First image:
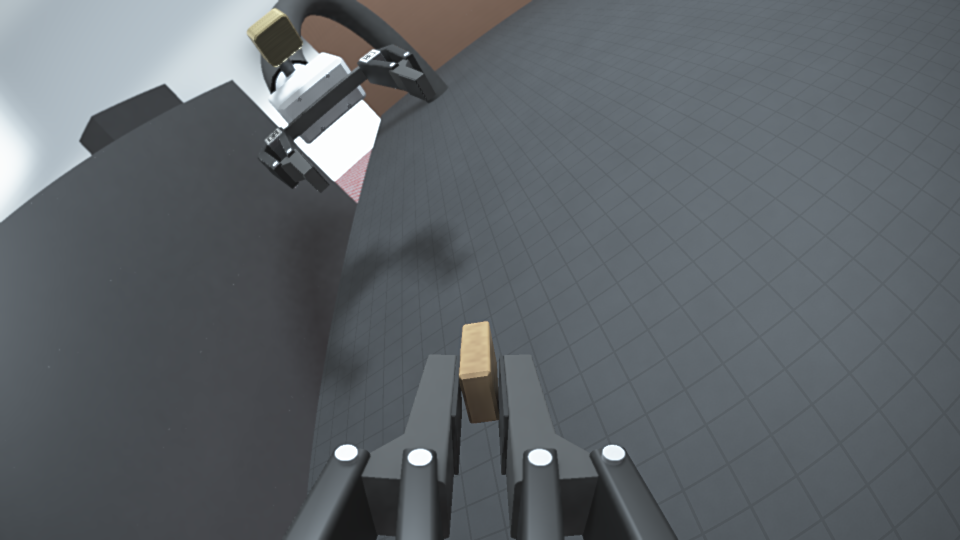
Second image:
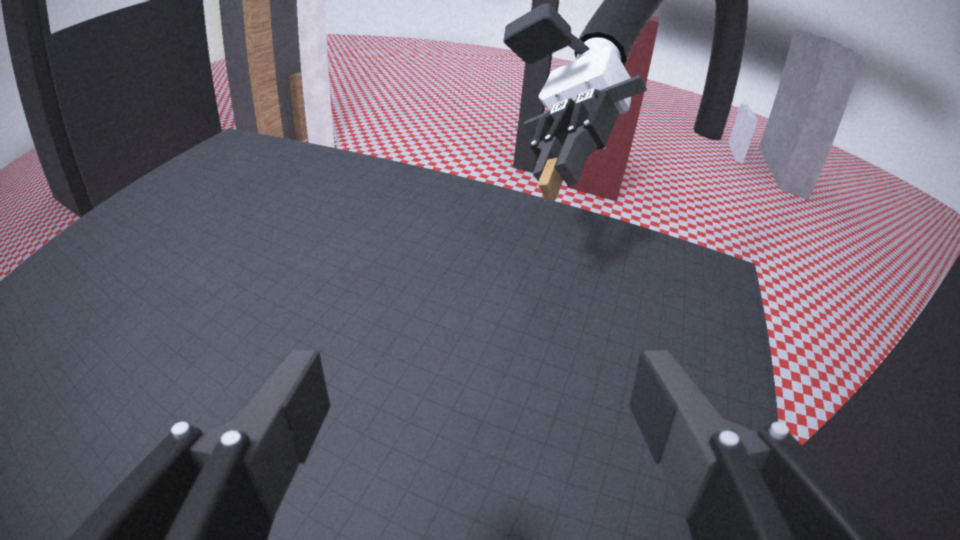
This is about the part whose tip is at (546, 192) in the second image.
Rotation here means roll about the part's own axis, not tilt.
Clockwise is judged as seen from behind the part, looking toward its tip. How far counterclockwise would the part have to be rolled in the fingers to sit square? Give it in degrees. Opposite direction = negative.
-10.2
